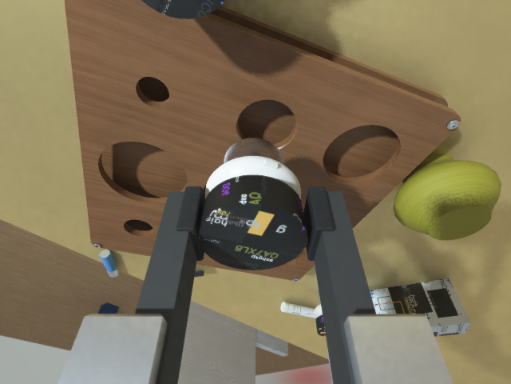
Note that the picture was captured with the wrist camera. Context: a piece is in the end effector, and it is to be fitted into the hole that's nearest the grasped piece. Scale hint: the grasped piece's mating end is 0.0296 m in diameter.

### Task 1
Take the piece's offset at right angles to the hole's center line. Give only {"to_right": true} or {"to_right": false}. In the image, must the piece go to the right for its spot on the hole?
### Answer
{"to_right": true}

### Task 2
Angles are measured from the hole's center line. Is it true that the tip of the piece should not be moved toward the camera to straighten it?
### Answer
No

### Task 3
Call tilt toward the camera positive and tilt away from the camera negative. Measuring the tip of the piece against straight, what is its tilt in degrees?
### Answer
-4°
